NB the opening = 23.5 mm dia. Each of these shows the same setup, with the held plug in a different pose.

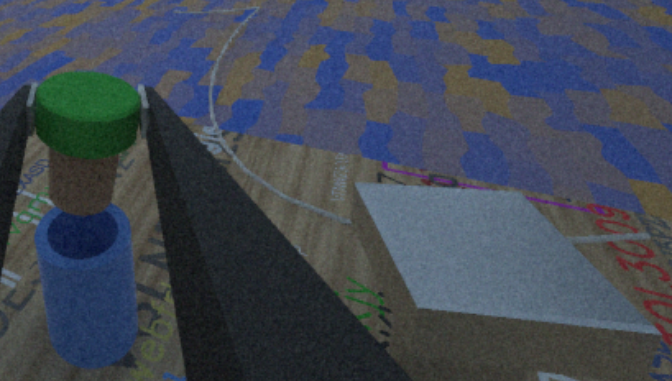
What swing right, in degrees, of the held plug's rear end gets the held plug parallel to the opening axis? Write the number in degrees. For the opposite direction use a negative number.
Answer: -9.6
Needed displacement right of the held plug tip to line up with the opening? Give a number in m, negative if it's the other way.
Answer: -0.0007
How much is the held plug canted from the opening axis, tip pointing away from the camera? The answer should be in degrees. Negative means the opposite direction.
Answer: +0.9
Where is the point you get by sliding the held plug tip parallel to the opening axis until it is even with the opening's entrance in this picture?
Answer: [83, 216]

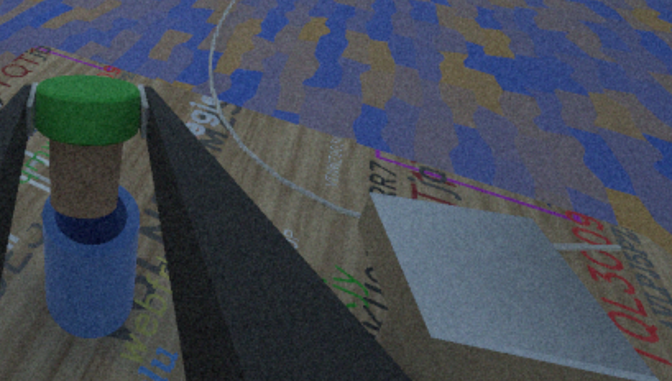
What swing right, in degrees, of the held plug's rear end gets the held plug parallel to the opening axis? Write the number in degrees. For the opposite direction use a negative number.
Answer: -1.6
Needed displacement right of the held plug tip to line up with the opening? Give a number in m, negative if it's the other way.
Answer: +0.0025
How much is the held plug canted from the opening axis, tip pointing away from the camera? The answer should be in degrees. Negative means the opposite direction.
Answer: -21.1
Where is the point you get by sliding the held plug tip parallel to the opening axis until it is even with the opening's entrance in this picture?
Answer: [83, 213]

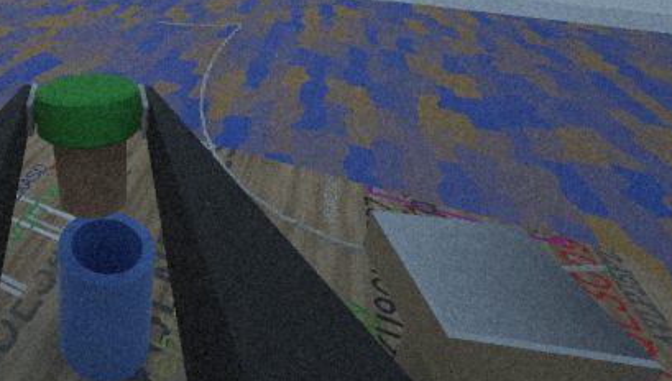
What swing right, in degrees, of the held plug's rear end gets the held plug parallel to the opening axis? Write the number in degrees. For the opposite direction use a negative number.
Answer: +4.7
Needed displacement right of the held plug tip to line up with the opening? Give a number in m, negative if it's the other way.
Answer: +0.0046
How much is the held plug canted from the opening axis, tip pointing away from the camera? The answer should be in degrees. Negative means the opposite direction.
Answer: -10.1
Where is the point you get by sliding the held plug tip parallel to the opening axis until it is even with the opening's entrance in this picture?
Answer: [92, 238]

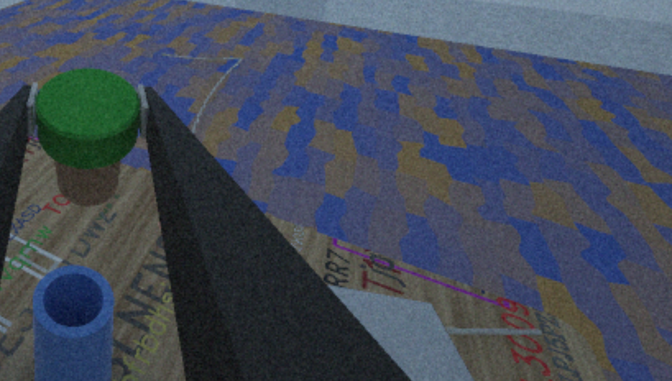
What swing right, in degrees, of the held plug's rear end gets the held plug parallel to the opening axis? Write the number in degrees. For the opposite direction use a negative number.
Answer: +1.1
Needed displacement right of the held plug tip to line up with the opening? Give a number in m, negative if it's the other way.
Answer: -0.0051
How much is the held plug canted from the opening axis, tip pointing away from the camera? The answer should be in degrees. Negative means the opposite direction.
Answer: +13.8
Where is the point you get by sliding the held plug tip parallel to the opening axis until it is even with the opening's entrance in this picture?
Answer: [86, 300]

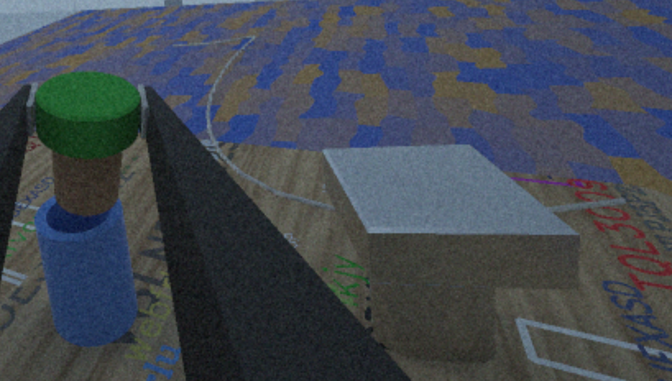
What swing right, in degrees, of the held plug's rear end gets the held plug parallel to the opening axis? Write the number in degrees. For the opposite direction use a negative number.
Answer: -8.5
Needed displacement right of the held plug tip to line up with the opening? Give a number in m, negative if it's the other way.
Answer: -0.0039
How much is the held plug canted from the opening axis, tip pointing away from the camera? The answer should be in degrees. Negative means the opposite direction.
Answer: +8.5
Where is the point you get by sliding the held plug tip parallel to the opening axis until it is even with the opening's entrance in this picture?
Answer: [91, 223]

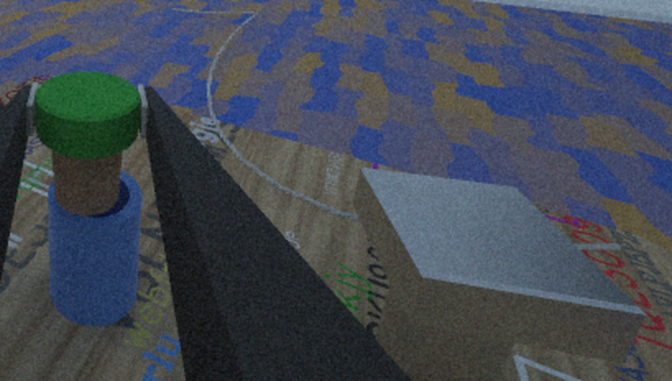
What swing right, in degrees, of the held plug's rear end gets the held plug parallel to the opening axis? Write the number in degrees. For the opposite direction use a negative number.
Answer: 0.0
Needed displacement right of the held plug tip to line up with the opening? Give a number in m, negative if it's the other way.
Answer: +0.0028
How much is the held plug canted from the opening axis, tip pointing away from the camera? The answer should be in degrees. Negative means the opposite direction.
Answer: 0.0
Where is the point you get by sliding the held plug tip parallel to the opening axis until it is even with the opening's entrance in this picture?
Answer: [86, 193]

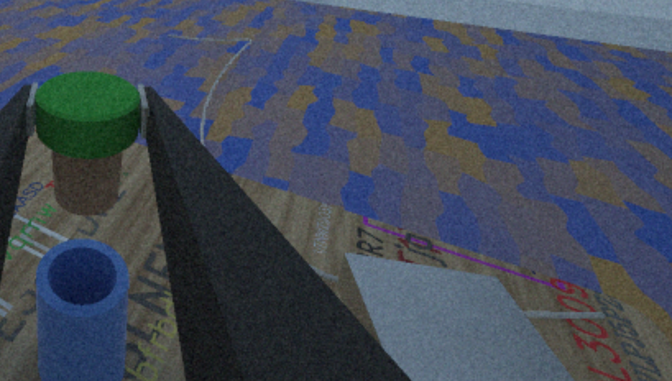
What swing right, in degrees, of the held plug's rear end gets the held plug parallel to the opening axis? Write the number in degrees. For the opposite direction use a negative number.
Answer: 0.0
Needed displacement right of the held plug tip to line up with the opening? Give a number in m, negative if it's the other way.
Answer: -0.0011
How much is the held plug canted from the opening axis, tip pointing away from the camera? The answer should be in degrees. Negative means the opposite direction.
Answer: 0.0
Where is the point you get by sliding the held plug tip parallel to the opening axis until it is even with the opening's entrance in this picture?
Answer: [85, 259]

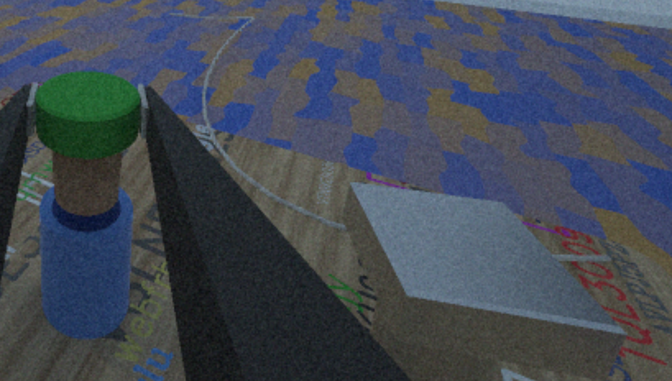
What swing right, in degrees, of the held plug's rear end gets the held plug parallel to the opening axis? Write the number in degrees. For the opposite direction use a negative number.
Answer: 0.0
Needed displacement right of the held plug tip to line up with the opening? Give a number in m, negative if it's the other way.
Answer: 0.0000
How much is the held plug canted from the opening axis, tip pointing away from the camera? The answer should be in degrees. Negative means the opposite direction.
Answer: 0.0
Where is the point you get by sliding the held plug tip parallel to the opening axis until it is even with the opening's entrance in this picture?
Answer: [86, 206]
